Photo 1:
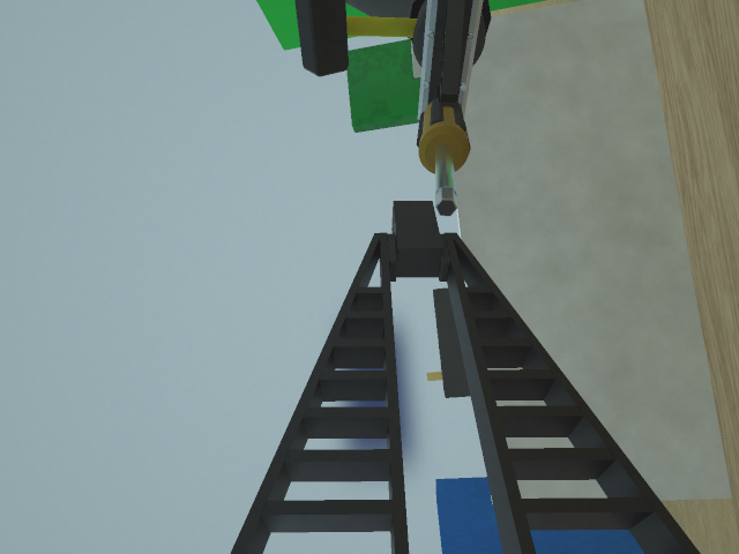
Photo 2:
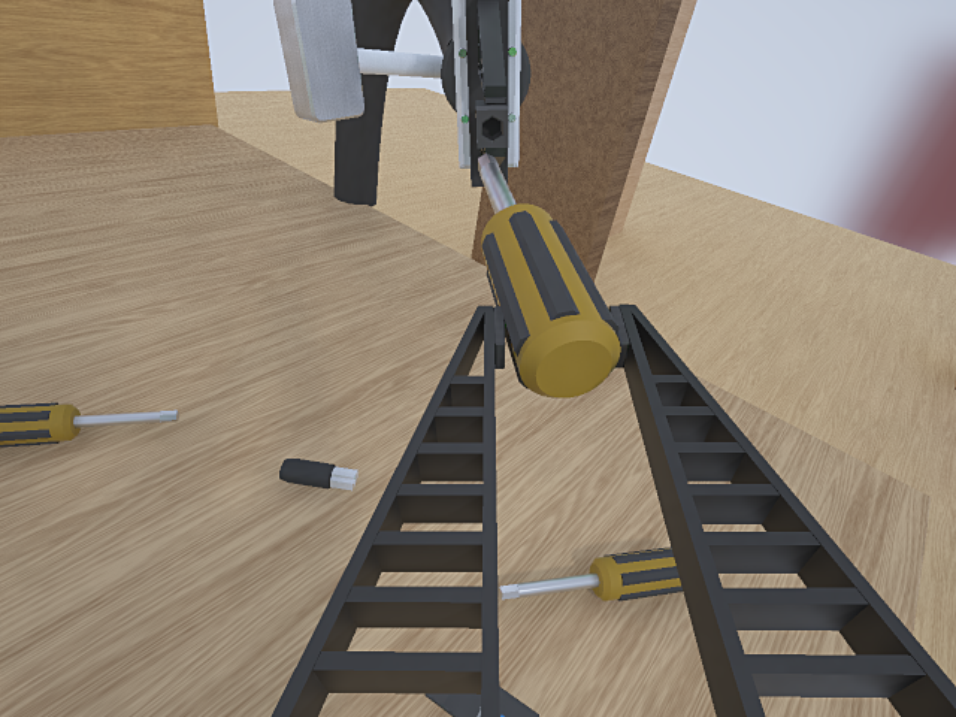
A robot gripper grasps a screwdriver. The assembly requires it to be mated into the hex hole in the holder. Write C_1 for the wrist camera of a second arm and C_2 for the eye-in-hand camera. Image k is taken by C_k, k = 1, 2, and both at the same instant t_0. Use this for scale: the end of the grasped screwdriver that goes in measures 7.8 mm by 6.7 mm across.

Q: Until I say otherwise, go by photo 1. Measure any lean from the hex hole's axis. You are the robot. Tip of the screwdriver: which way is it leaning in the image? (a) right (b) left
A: b
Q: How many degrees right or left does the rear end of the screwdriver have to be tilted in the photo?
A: 6° left.
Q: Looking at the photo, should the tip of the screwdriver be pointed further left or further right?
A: It should be pointed further right.
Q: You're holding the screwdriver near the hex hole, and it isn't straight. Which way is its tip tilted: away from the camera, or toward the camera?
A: toward
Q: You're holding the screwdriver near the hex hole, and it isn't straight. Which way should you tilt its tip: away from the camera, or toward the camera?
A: away
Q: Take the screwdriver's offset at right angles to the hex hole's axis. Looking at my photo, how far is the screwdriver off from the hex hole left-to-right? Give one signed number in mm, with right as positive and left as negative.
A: +12.2 mm
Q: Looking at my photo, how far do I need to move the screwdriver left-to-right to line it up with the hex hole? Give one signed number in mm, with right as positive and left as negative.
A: -12.2 mm
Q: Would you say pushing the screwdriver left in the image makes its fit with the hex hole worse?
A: No
